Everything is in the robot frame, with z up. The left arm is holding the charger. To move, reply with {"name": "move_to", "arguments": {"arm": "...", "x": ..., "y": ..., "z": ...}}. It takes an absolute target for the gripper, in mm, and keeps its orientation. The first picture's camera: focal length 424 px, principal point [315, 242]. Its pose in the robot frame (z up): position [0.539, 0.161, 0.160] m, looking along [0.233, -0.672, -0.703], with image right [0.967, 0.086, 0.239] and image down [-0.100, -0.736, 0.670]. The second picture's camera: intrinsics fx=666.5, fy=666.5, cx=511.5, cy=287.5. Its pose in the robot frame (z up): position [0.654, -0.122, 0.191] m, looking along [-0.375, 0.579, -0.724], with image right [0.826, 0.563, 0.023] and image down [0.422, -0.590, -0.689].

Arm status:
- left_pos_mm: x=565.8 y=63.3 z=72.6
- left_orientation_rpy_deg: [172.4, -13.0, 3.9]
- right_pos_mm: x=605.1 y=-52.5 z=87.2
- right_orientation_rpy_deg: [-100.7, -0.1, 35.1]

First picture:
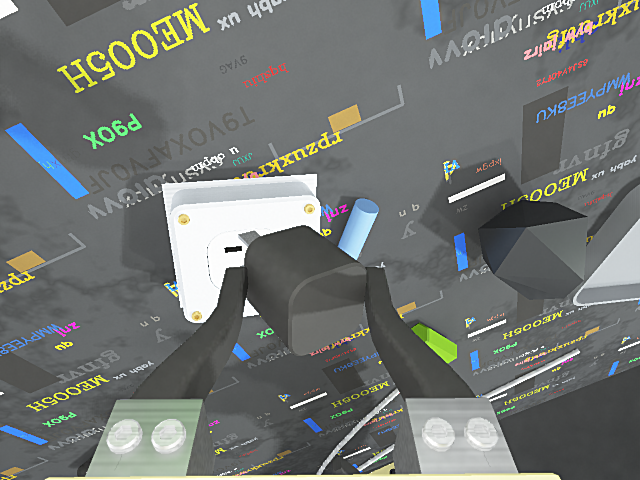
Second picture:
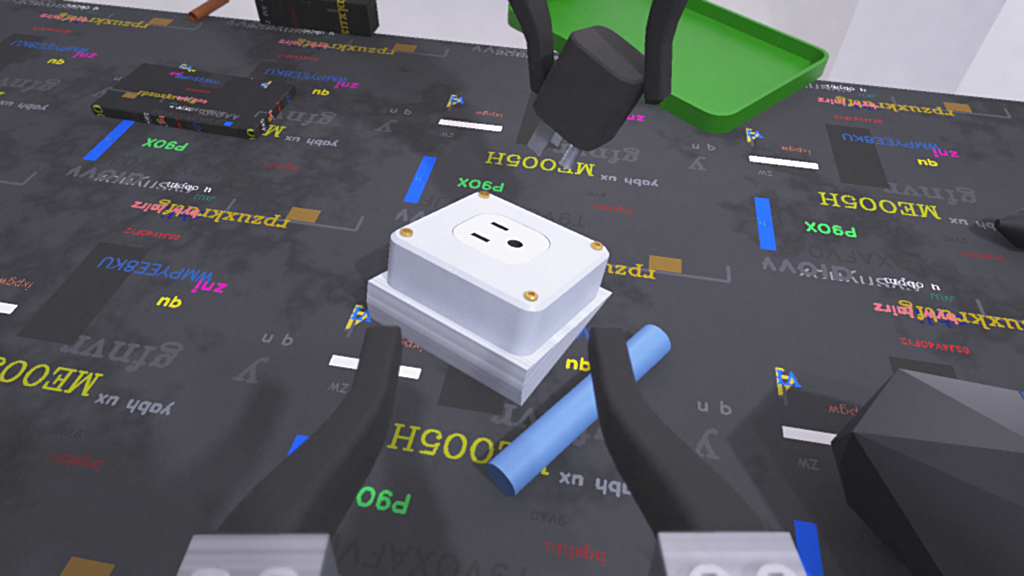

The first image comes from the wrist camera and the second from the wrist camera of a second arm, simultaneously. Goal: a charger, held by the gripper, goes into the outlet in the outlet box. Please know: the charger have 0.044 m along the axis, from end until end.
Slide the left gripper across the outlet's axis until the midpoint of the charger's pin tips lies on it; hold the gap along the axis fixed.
{"name": "move_to", "arguments": {"arm": "left", "x": 562.9, "y": 42.8, "z": 78.4}}
